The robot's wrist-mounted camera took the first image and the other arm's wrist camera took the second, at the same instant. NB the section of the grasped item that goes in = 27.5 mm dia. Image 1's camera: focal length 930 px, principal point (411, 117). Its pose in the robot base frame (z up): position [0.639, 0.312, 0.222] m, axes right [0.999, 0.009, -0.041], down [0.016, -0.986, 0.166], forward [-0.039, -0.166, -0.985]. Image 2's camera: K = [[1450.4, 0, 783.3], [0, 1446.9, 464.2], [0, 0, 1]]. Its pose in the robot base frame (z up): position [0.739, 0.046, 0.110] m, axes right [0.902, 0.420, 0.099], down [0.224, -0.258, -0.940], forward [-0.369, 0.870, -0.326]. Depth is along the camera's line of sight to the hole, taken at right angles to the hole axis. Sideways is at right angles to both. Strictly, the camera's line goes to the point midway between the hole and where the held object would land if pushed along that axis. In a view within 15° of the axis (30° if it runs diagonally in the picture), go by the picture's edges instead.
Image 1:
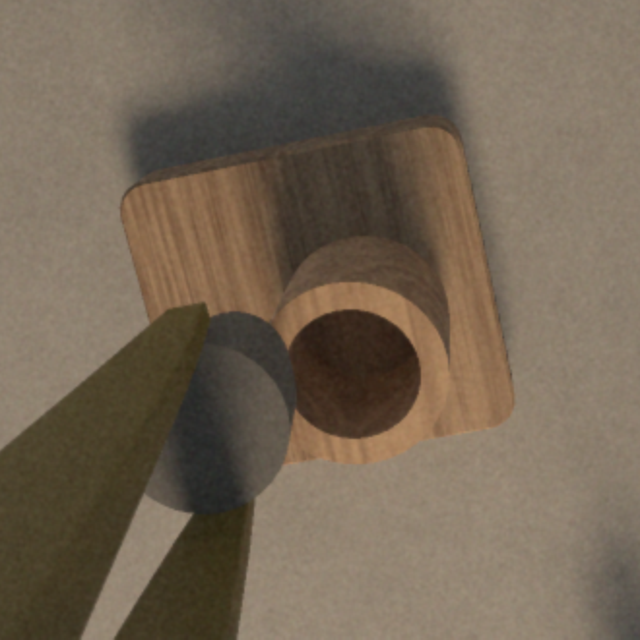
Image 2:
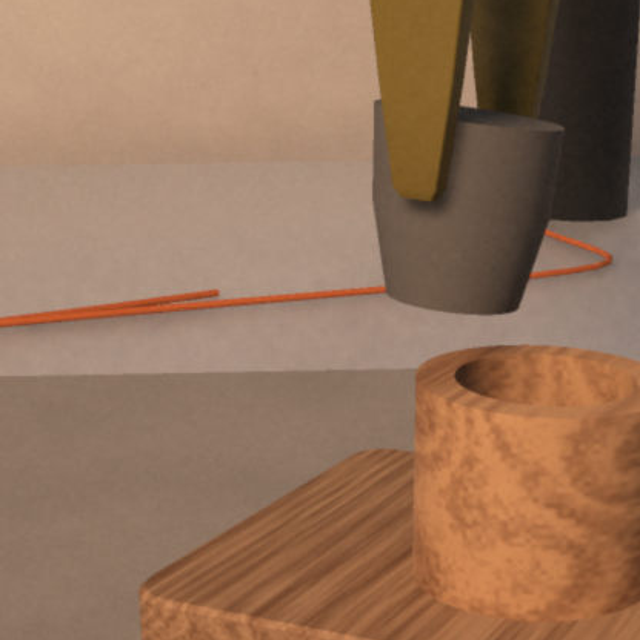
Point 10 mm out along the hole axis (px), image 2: (550, 316)

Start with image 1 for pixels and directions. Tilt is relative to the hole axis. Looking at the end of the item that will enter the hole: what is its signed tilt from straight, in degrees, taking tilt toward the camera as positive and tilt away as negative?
-4°

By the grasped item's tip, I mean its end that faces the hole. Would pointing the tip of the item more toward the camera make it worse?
No
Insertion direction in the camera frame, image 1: [0.04, -0.17, 0.99]
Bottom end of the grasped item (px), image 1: (235, 363)
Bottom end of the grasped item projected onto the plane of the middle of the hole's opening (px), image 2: (452, 345)
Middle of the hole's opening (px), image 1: (352, 374)
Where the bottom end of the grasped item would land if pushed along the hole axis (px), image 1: (244, 347)
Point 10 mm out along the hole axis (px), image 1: (346, 397)
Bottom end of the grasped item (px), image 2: (453, 299)
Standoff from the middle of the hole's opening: 0.0077 m
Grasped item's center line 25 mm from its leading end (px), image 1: (206, 417)

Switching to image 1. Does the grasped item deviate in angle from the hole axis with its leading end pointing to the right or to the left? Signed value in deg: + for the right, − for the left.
-1
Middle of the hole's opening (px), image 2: (547, 378)
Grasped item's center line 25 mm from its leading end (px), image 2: (468, 143)
